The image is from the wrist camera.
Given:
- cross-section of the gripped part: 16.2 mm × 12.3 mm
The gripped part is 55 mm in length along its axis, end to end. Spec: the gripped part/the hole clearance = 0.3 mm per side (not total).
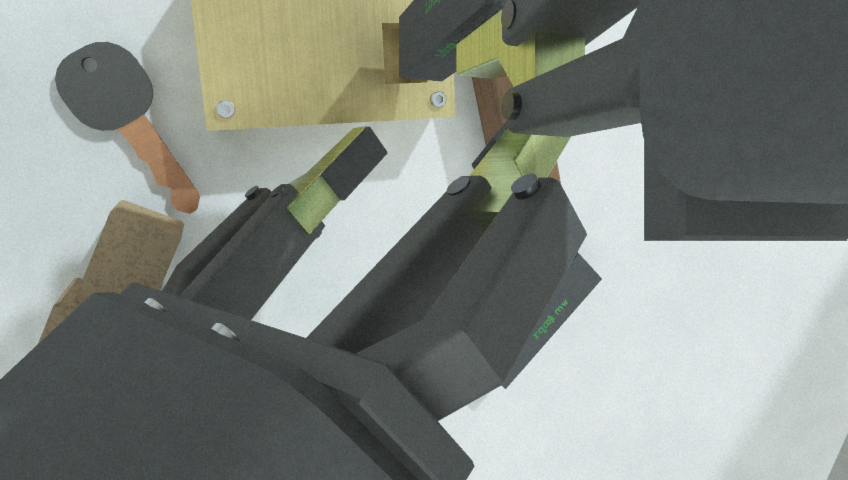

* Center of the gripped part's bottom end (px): (420, 50)
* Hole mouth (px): (405, 53)
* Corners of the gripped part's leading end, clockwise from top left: (398, 17), (441, 23), (441, 81), (398, 77)
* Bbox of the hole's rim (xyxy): [381, 22, 427, 84]
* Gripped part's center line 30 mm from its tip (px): (463, 10)
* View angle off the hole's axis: 17 deg
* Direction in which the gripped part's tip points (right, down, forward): [-0.34, 0.00, 0.94]
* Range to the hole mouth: 18.9 cm
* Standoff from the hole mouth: 14 mm
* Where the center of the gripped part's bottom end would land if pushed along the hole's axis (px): (405, 53)
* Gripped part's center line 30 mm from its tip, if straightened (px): (461, 40)
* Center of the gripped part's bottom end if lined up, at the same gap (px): (419, 50)
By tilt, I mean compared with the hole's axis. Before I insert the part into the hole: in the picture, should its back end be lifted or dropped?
Dropped
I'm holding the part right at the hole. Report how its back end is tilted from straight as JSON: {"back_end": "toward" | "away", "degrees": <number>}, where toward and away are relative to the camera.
{"back_end": "away", "degrees": 4}
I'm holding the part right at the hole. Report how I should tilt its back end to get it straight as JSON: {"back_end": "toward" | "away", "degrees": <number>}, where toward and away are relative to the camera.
{"back_end": "toward", "degrees": 4}
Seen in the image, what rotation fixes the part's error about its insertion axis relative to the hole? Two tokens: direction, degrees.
anticlockwise 7
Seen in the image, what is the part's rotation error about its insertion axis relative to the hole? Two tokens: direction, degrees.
clockwise 7
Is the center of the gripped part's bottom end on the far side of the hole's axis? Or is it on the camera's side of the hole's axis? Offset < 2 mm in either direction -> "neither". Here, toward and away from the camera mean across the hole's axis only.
neither
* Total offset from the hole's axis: 0 mm
